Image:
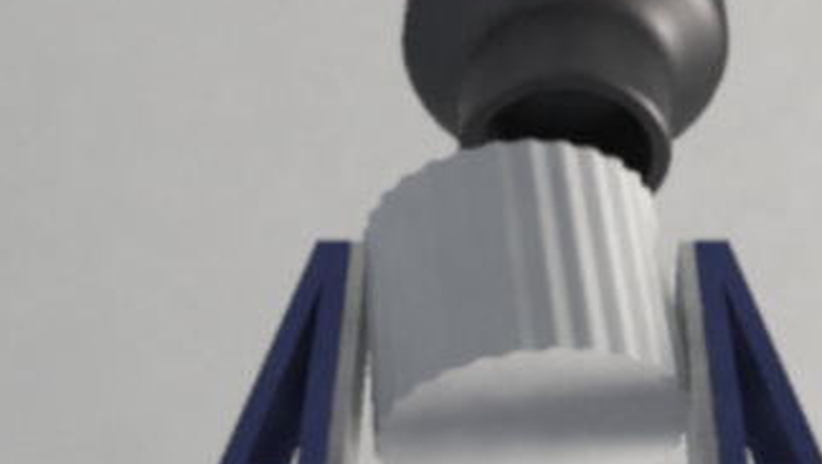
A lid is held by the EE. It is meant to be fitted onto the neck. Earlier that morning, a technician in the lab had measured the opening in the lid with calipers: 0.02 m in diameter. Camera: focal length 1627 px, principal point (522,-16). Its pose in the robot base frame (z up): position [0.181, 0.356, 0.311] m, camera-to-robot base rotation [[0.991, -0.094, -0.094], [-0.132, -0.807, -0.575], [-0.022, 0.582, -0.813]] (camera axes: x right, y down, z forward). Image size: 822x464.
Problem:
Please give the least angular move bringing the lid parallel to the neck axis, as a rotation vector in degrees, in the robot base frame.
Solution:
[-12, -6, 0]
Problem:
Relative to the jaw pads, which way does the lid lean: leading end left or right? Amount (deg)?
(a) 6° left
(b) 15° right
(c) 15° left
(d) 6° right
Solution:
a
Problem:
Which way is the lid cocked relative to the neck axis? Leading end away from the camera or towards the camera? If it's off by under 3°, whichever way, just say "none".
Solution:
towards
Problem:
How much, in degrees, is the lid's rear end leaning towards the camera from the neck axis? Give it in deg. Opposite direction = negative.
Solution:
-11
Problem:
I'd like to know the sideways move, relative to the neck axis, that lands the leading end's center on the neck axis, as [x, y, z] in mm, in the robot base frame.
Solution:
[4.4, -1.6, 0.0]
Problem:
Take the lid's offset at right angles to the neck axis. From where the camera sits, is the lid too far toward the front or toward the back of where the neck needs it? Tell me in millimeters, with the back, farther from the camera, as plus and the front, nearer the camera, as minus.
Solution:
-1 mm
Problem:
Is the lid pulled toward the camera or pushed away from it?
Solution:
pulled
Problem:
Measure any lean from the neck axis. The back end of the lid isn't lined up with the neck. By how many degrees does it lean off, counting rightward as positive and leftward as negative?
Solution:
+8°
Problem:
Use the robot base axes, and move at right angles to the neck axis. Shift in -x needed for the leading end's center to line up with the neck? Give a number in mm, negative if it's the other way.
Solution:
-4
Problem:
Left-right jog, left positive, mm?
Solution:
-5 mm
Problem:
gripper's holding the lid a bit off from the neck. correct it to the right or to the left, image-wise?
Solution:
to the right
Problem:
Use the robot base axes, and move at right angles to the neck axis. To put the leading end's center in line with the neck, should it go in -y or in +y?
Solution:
-y
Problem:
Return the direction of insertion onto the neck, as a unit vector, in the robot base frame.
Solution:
[0.00, 0.00, -1.00]
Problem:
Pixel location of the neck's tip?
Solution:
(564,156)
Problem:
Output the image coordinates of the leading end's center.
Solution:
(509,231)
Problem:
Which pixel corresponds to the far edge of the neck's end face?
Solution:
(562,234)
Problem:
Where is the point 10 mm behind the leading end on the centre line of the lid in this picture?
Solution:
(522,336)
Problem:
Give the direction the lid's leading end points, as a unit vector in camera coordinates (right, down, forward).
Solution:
[-0.11, -0.72, 0.68]
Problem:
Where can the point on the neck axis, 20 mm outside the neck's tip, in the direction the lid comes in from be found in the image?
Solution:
(564,327)
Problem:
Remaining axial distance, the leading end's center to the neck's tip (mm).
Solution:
10 mm
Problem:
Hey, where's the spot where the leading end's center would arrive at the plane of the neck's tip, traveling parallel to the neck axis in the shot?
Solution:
(512,146)
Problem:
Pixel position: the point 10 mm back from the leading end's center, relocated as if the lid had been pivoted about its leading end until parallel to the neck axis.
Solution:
(505,322)
